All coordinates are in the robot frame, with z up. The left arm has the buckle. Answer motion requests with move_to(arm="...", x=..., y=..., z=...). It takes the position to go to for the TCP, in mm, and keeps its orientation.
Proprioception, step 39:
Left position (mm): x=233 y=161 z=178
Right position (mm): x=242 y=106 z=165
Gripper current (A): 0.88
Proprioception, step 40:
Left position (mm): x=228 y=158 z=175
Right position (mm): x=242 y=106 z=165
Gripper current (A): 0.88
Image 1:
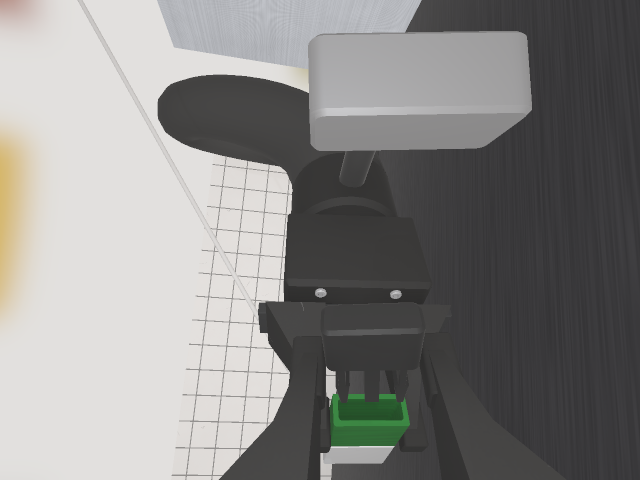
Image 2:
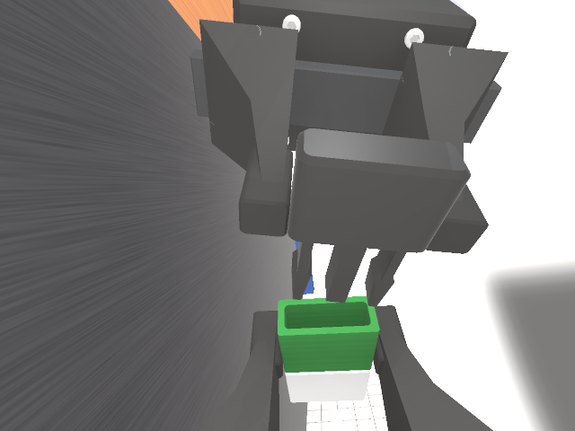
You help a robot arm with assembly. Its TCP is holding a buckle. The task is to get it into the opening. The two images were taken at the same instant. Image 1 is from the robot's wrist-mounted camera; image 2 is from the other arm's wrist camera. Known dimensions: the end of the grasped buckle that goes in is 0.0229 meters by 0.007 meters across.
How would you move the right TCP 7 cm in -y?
move_to(arm="right", x=242, y=36, z=165)
